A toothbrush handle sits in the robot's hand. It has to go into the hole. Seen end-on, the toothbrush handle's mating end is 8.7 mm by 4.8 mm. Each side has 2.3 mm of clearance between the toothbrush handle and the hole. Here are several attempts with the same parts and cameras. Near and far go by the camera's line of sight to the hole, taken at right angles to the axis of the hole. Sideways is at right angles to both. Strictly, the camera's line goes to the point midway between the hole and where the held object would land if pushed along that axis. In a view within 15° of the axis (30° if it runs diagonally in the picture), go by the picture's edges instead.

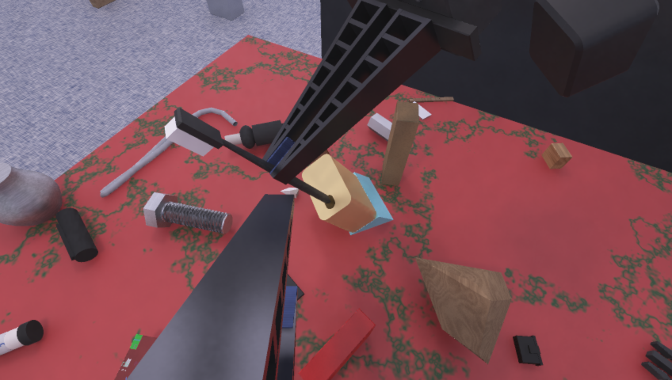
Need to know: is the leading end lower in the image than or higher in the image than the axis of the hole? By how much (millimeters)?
0.7 mm higher
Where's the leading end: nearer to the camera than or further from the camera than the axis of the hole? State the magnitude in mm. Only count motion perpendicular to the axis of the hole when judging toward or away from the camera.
1.3 mm further
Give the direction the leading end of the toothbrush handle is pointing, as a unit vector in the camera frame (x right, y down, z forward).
[0.49, 0.31, 0.81]

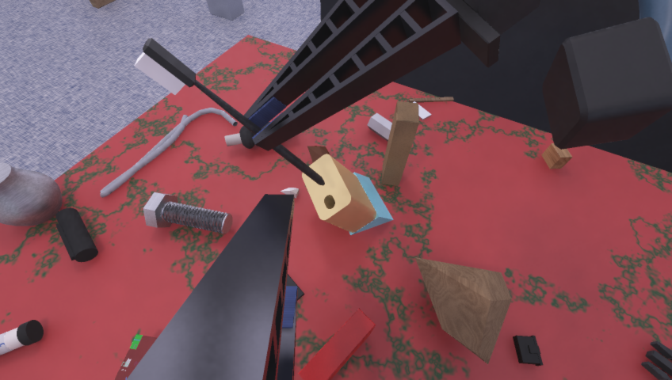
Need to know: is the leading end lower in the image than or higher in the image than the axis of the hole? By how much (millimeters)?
10.7 mm higher
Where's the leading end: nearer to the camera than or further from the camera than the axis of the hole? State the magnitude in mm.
0.4 mm nearer
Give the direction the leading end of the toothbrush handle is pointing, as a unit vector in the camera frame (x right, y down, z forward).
[0.57, 0.46, 0.68]

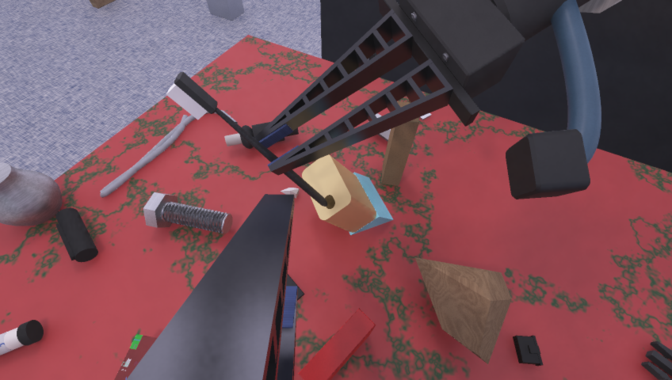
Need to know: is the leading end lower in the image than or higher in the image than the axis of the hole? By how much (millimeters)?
3.2 mm lower
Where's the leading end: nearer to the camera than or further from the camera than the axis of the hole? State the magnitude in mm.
1.3 mm further
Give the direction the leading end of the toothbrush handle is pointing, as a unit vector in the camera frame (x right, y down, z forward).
[0.57, 0.54, 0.62]

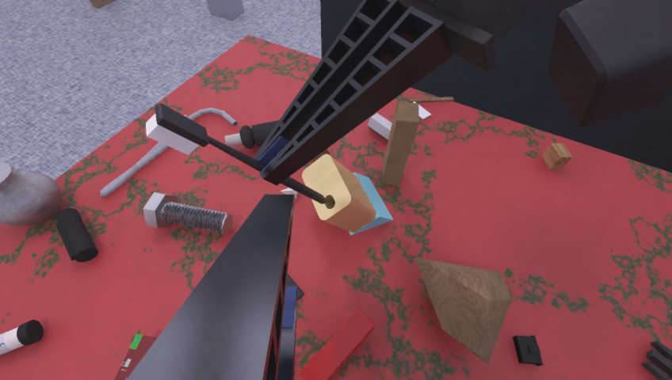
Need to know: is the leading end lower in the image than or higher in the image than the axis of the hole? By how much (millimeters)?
1.2 mm lower
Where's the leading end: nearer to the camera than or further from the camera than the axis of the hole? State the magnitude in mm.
1.5 mm nearer
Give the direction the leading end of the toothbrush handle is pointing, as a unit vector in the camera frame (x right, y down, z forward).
[0.50, 0.31, 0.81]

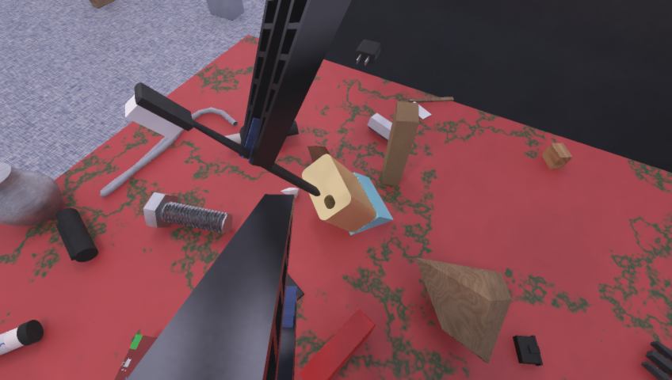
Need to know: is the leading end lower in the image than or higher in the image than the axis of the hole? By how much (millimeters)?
1.9 mm higher
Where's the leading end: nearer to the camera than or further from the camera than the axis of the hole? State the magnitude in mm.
0.7 mm nearer
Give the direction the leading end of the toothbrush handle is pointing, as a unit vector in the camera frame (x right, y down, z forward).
[0.50, 0.31, 0.81]

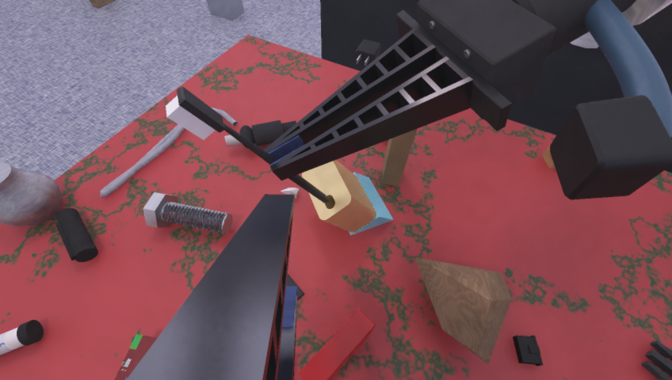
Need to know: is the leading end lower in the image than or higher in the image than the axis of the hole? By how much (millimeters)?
0.1 mm higher
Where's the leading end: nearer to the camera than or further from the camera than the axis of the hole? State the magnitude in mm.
0.0 mm
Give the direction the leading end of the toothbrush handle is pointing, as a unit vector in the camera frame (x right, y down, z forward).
[0.46, 0.38, 0.80]

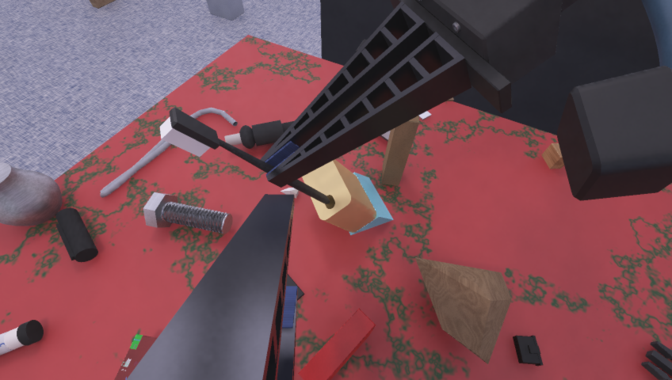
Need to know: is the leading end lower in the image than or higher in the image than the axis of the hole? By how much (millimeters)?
0.0 mm
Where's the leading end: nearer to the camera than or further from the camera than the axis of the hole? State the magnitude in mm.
0.0 mm
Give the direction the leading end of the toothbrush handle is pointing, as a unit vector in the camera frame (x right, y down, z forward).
[0.50, 0.31, 0.81]

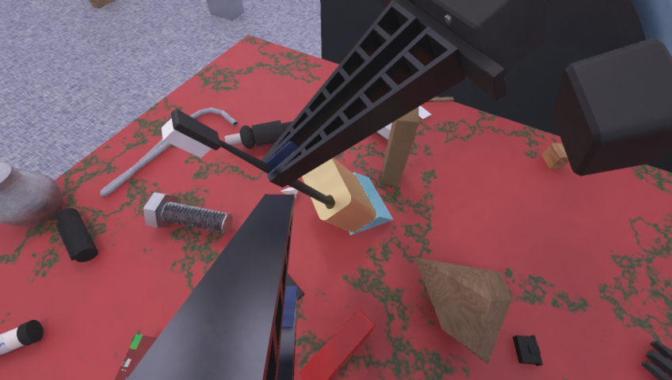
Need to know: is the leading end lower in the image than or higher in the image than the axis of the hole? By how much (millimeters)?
0.2 mm lower
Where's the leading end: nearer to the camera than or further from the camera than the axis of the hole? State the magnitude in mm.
0.1 mm further
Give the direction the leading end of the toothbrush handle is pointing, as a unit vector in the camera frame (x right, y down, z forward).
[0.50, 0.31, 0.81]
